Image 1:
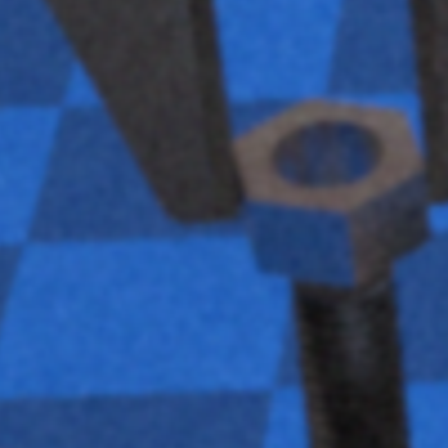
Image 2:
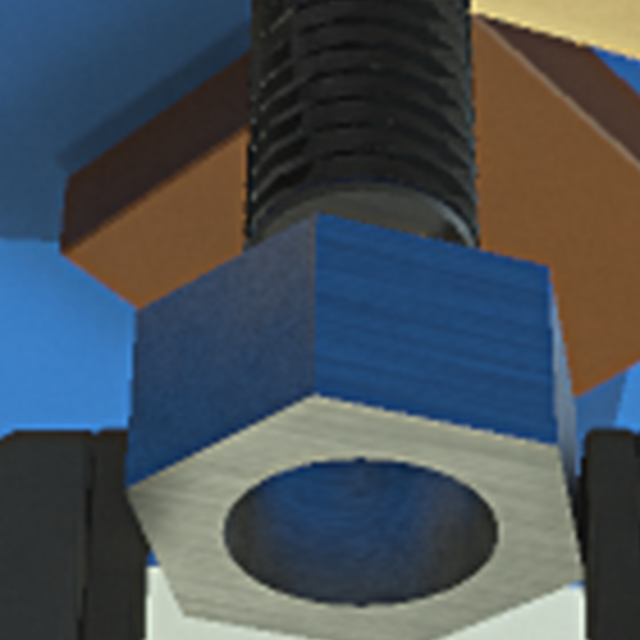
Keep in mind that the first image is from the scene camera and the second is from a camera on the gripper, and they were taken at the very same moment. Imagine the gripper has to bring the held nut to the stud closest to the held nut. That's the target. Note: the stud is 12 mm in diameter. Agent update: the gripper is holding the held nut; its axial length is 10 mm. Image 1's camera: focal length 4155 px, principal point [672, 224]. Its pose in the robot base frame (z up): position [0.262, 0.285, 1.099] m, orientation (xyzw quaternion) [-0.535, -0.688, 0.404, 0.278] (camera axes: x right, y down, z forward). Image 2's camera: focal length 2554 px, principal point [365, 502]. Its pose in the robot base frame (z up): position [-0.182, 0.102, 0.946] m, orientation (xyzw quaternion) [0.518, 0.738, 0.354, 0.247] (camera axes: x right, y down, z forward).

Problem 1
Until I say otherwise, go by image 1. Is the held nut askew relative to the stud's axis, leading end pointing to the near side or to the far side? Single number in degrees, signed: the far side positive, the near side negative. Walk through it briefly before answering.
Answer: Leading end at [336, 229]
10 mm back along its center line: [327, 155]
If it were straight, that would be at [328, 150]
The difference has a component of 4.5 px to the near side
At about 4.62 px/mm, that's 4.5 / 4.62 = 1.0 mm
Its back end leans asin(1.0 / 10) = 6° that way, so its leading end points to the far side
So: 6
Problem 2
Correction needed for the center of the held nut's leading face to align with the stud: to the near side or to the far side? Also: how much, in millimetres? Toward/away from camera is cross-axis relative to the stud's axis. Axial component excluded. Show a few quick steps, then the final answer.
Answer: Image 1: leading end at [336, 229], stud at [341, 271]
Image 2: leading end at [361, 355], stud at [361, 271]
Let g be the gap along the axis, d the offset away from image 1's camera, and s the offset to the right in image 1
s ≈ -0.1 mm
In image 1 it looks 4.6 mm out along the axis: 0.85 g + 0.52 d = 4.6
In image 2 it looks 4.0 mm out along the axis: 0.72 g - 0.69 d - 0.04 s = 4.0
Solving: g = 5.5 mm, d = -0.1 mm
So: Far side, 0.1 mm
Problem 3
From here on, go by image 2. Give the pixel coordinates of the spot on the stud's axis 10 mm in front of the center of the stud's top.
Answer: [362, 426]
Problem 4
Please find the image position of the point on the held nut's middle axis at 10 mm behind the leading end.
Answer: [360, 532]
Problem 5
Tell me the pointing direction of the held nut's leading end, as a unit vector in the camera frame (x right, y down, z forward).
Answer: [0.00, -0.84, 0.55]
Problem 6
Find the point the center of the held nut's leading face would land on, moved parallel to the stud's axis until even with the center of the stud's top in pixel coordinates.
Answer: [361, 272]
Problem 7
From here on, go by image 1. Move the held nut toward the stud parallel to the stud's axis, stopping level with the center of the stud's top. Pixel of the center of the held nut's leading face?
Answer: [341, 272]
